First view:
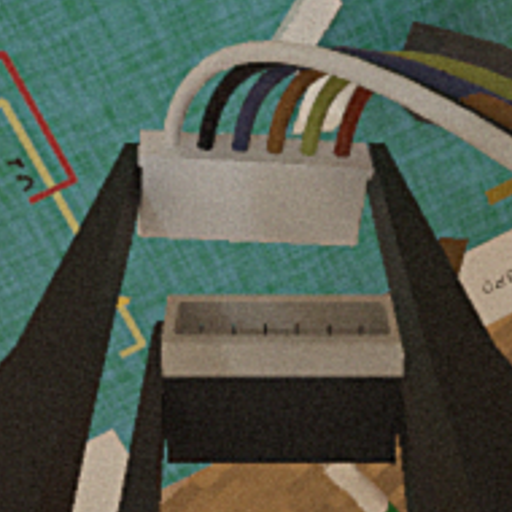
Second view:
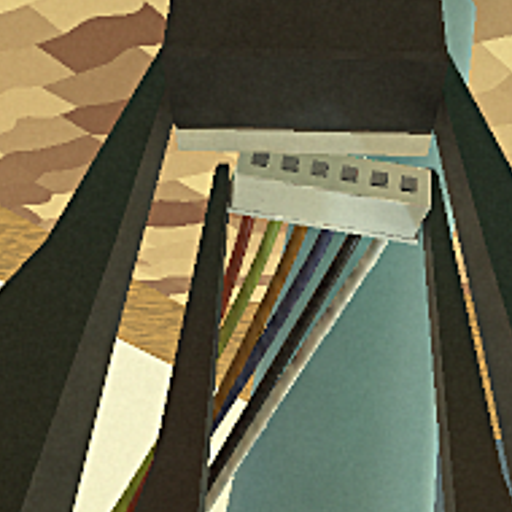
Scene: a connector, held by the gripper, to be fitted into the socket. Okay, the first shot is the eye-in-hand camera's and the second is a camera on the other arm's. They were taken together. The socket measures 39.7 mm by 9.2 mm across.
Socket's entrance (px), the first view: (281,318)
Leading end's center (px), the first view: (246,228)
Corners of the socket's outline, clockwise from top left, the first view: (177,301), (383,302), (391,335), (173,334)
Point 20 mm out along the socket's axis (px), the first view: (282,227)
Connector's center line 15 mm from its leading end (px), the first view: (256,155)
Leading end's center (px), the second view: (334,171)
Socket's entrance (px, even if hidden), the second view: (303,120)
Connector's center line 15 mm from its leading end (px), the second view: (323,205)
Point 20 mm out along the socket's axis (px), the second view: (302,173)
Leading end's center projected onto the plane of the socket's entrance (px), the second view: (338,119)
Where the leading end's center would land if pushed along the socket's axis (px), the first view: (247,316)
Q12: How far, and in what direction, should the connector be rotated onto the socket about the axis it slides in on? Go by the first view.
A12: 6 degrees clockwise
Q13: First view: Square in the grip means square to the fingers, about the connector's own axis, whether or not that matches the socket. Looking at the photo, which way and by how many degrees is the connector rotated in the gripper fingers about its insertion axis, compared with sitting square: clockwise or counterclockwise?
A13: counterclockwise, 6°
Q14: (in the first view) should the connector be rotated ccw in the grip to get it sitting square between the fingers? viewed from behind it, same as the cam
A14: no
